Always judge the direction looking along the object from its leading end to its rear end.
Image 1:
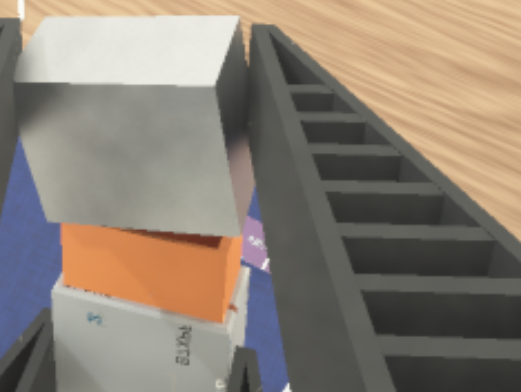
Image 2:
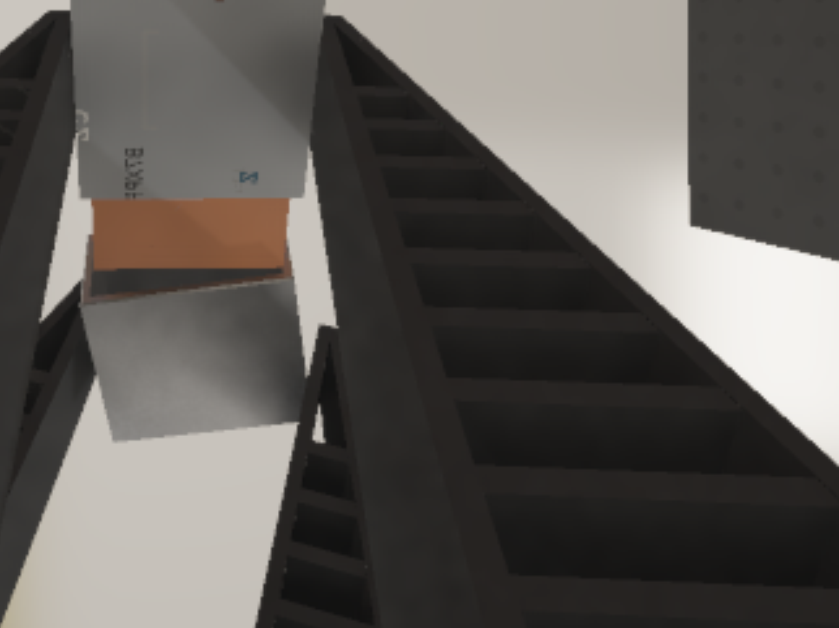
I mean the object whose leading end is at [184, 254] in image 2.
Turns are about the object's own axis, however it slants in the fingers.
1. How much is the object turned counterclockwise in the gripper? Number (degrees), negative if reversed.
16
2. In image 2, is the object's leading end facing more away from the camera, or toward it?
Toward
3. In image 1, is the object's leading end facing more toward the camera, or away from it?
Away
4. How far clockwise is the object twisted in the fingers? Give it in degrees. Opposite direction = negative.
-16
